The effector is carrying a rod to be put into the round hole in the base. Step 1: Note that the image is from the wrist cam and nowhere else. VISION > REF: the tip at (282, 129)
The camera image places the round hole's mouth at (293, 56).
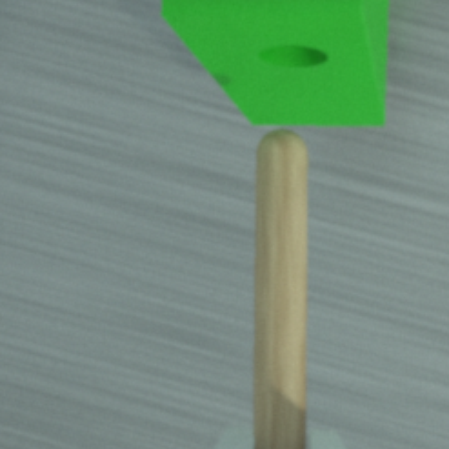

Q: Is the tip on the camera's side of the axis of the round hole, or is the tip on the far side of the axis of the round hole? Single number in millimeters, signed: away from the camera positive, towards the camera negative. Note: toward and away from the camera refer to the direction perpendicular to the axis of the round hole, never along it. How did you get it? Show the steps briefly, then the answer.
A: Tip at (282, 129), round hole at (293, 56)
Gap along the axis ≈ 9.8 mm
Pushed straight in, it lands at (284, 65)
Its miss has a component of 8.9 px away from the camera
Scale that way ≈ 2.06 px/mm
Offset = 8.9 / 2.06 = 4.3 mm
Answer: 4.3
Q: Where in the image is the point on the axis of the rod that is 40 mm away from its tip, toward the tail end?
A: (279, 401)
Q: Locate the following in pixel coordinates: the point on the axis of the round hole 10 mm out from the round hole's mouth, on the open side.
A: (290, 124)
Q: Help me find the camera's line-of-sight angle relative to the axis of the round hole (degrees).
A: 72°
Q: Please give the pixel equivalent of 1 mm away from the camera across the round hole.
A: 2.1
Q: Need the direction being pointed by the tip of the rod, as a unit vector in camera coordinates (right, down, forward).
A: [0.01, -1.00, 0.07]
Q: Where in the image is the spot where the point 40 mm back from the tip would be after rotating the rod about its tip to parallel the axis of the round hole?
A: (270, 401)
